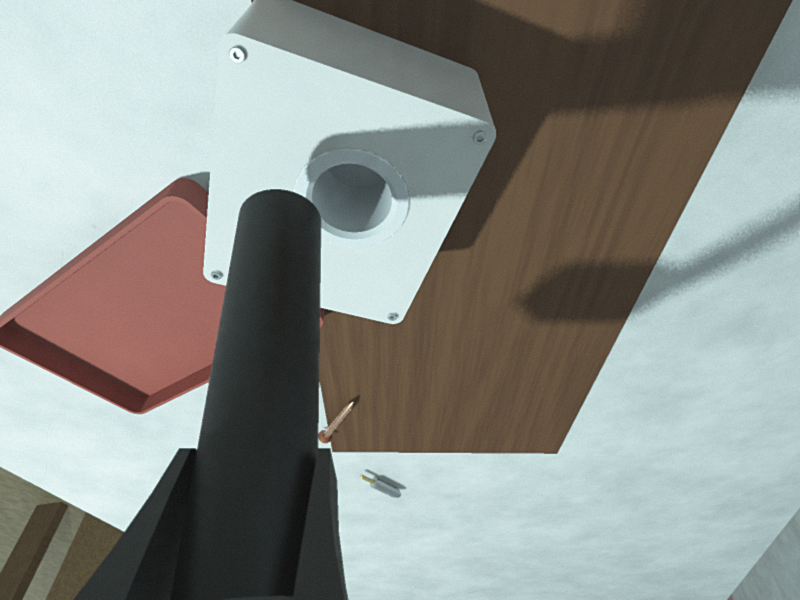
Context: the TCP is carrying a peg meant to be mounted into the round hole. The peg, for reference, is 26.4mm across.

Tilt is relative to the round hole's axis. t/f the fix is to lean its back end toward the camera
true
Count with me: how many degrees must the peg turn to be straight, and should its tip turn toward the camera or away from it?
5 degrees, away from the camera.
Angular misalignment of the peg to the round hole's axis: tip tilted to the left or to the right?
Left
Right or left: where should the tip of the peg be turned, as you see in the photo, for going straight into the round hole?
right
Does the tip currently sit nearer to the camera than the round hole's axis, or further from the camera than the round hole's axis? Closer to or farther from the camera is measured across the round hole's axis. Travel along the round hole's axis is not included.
Nearer
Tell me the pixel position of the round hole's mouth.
x=351, y=203
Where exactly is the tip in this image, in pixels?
x=280, y=221
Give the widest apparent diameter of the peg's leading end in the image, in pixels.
83 px
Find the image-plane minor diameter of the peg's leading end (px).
60 px
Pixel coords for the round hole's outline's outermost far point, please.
x=343, y=234
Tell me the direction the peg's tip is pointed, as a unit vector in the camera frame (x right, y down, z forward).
[-0.09, -0.78, 0.62]
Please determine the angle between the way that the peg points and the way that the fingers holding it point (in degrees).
9°
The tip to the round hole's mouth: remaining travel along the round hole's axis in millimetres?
24 mm
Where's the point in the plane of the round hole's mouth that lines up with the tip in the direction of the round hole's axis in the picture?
x=292, y=182
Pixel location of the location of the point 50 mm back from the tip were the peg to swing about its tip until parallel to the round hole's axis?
x=245, y=337
